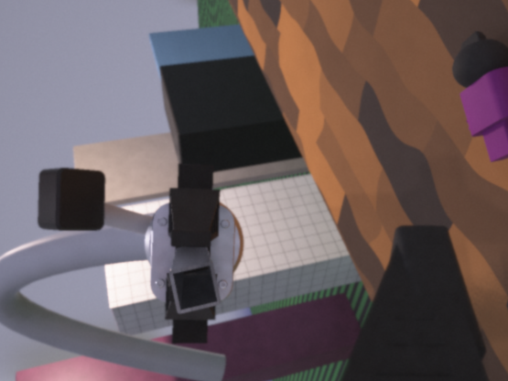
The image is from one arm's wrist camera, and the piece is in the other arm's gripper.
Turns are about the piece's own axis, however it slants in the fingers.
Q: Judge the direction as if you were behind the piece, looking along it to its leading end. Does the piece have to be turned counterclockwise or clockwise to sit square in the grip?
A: counterclockwise
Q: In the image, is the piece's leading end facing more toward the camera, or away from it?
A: toward
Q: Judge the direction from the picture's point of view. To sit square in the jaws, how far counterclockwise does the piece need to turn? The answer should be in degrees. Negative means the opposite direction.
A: -14
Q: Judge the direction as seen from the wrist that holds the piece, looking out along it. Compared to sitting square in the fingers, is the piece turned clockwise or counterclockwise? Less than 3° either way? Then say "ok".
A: clockwise
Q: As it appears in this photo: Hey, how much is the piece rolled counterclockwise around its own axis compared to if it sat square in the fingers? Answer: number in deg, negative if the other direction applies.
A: 14
